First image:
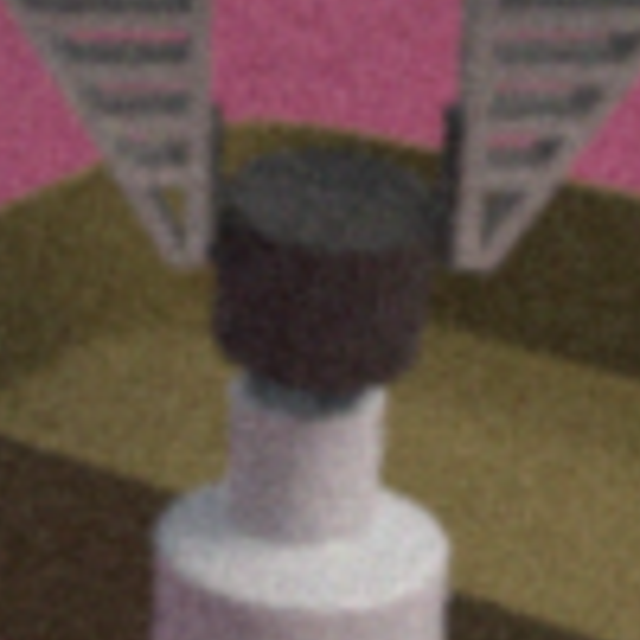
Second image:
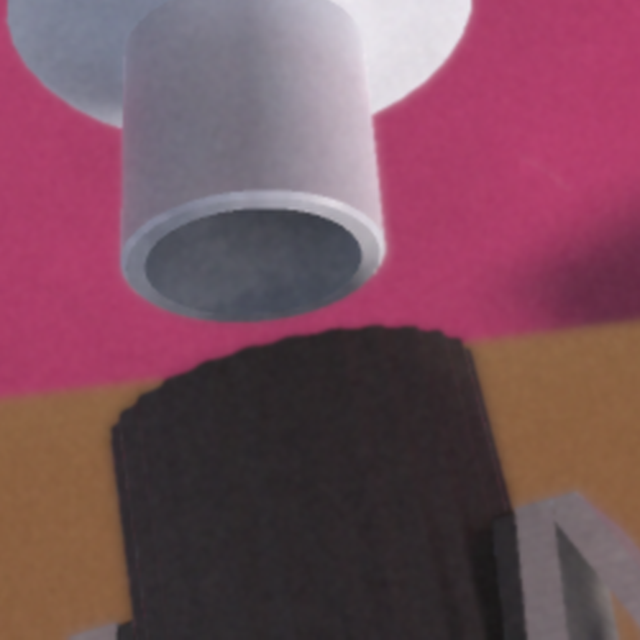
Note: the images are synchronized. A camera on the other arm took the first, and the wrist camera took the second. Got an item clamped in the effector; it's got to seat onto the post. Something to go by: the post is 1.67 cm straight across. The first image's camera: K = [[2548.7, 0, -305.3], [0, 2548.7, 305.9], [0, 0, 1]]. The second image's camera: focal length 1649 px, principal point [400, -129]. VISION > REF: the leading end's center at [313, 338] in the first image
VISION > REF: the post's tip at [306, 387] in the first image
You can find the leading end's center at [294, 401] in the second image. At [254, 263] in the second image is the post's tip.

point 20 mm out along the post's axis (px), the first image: [314, 222]
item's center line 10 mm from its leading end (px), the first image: [324, 260]
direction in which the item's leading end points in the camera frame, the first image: [0.01, 0.85, 0.52]
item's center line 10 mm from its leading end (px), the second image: [327, 569]
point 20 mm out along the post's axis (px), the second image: [268, 590]
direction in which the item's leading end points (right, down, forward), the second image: [-0.22, -0.79, 0.57]
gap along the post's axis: 7.8 mm
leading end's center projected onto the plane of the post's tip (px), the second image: [288, 286]
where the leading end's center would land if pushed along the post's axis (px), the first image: [310, 402]
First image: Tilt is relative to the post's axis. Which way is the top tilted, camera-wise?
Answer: Toward the camera.
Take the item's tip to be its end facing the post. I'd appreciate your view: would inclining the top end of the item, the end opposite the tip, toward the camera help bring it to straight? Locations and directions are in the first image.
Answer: No
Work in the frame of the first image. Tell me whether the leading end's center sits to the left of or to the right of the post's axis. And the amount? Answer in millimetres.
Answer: 0.5 mm right
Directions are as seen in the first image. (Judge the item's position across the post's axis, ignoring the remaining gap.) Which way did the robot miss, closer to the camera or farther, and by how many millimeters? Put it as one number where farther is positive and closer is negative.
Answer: -3.9 mm
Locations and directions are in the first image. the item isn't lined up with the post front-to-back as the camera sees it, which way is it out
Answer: forward, toward the camera
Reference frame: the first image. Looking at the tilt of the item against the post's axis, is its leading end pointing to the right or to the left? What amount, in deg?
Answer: 4 degrees left
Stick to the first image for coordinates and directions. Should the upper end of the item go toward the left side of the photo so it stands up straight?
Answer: Yes
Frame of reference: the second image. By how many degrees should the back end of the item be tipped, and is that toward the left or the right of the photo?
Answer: 8°, toward the left.
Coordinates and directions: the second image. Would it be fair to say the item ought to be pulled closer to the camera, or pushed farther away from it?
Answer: pulled
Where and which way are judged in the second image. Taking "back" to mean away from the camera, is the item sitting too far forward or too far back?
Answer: too far back
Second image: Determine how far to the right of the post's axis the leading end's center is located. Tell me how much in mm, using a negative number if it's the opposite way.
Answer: 2.1
